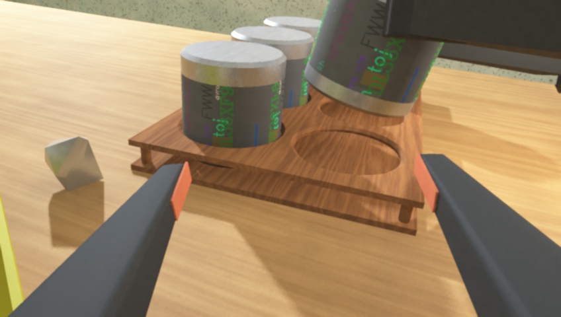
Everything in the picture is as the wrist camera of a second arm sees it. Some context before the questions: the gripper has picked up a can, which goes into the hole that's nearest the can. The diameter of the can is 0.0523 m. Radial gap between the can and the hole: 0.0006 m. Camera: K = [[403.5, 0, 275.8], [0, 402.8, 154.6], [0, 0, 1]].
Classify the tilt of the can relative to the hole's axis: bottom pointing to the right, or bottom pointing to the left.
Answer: left

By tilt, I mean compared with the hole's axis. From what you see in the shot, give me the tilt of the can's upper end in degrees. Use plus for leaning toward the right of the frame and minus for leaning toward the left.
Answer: 13°
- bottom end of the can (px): (355, 93)
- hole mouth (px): (347, 147)
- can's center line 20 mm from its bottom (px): (372, 53)
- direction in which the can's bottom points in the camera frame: [-0.29, 0.84, 0.45]
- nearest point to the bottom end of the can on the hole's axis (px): (356, 93)
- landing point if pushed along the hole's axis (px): (346, 147)
